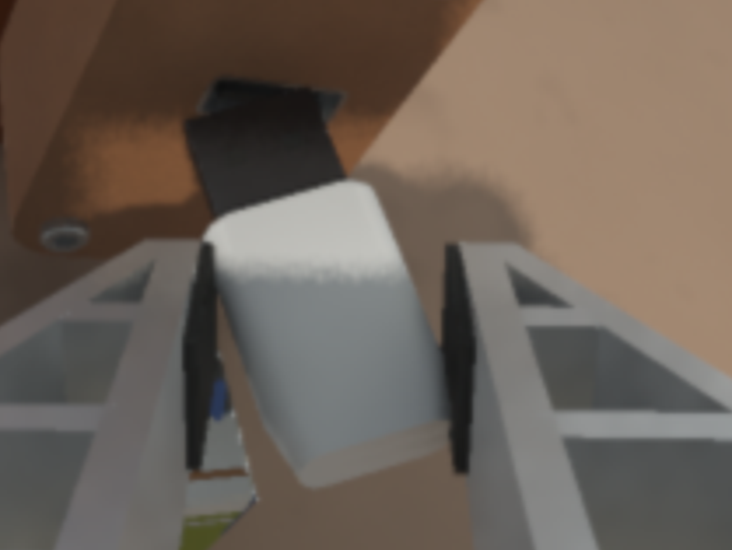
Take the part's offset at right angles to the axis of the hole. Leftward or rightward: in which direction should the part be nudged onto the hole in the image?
Rightward
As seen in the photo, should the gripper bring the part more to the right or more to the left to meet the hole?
It should bring it more to the right.
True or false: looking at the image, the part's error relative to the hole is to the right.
False
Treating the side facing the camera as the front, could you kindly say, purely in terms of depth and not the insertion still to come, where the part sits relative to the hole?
In front of it
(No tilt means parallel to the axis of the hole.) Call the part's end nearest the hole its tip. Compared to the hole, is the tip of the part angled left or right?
Left.
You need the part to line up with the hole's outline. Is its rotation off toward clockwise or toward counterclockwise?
It's off toward counterclockwise.
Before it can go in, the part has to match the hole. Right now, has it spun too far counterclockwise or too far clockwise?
counterclockwise
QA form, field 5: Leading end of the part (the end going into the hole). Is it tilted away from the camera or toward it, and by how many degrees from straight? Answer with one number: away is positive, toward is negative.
4°
